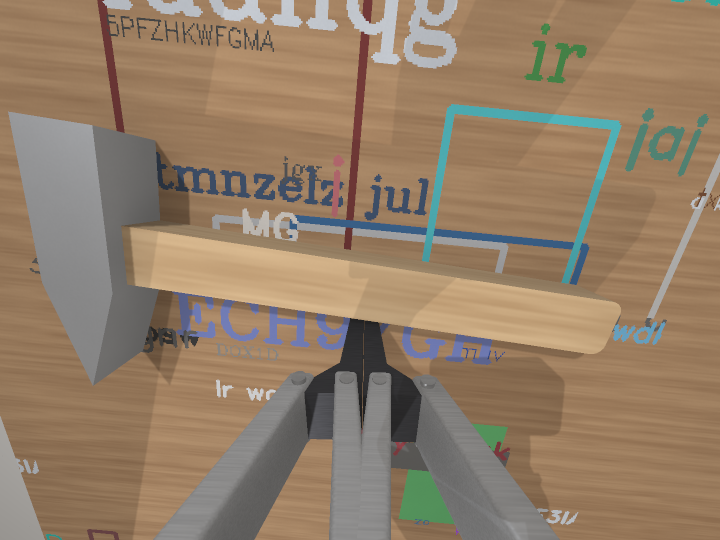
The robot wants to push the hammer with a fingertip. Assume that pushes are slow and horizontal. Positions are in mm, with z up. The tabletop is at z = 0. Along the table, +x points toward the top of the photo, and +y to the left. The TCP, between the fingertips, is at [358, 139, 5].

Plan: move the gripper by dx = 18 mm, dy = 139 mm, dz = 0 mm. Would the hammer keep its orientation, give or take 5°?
No

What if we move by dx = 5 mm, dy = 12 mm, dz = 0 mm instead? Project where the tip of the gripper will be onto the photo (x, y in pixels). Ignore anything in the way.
[337, 325]
